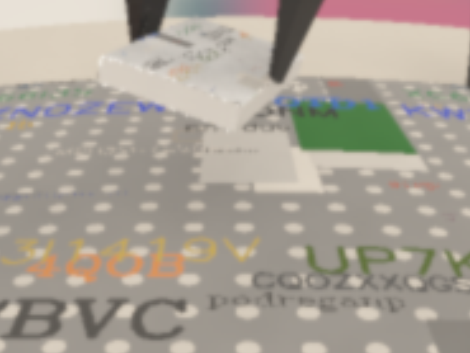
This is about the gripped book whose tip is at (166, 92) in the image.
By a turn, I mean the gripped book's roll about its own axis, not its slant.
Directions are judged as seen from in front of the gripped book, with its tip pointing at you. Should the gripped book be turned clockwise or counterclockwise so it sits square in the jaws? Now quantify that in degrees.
16° counterclockwise
